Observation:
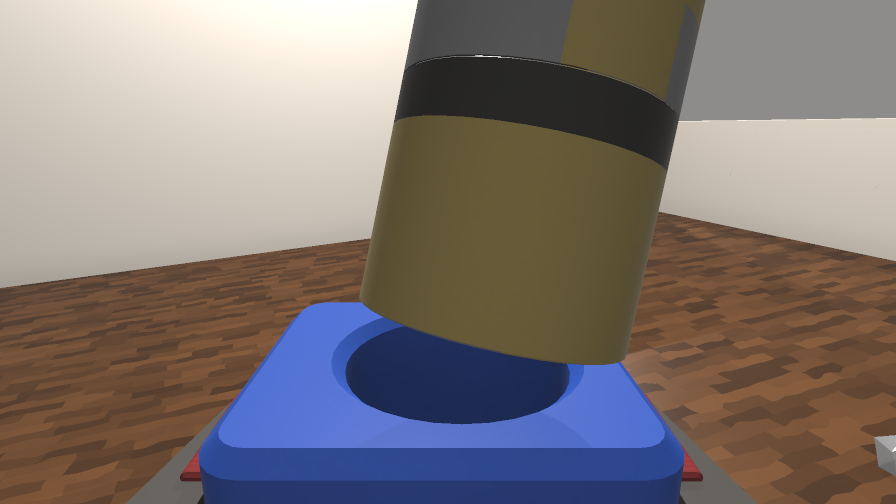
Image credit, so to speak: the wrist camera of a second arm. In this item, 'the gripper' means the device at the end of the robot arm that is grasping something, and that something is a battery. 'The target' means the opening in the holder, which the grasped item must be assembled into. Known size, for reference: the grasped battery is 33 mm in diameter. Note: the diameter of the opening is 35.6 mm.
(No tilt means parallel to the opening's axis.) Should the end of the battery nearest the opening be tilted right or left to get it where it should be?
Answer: right
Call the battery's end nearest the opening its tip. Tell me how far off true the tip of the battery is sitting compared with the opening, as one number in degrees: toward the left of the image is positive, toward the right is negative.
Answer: 11°
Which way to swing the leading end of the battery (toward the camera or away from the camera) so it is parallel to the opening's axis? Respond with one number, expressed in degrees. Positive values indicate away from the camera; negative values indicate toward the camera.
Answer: 13
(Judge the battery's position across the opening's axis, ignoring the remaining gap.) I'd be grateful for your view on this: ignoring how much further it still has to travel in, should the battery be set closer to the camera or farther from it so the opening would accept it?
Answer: farther
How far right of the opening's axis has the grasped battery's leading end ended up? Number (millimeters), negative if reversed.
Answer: 4
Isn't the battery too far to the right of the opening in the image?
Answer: Yes
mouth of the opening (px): (456, 351)
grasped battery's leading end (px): (489, 322)
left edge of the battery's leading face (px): (362, 295)
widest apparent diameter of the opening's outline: 225 px
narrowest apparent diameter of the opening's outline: 103 px
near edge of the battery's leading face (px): (501, 356)
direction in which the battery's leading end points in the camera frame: [-0.20, 0.98, 0.04]
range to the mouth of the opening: 8.3 cm
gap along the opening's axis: 12 mm
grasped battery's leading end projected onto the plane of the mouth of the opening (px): (486, 404)
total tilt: 17°
